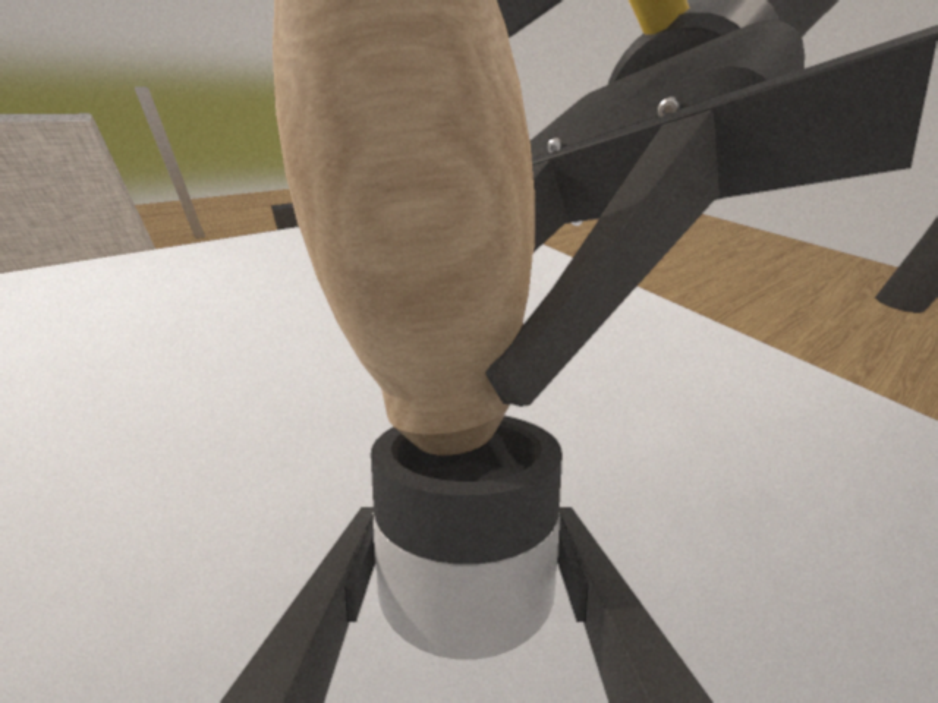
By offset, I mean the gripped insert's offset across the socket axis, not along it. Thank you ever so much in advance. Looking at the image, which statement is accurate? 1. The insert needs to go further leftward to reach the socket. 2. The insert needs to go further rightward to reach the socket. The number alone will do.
2
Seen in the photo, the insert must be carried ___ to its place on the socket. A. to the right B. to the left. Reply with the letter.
A
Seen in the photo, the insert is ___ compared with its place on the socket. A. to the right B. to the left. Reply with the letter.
B
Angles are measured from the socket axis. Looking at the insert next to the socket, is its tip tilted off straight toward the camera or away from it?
Its tip is tilted off away from the camera.
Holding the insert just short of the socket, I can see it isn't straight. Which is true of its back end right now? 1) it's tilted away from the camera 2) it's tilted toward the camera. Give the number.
2
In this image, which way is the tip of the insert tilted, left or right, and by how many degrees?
Right, 8 degrees
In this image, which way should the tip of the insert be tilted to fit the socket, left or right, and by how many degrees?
Left, 8 degrees
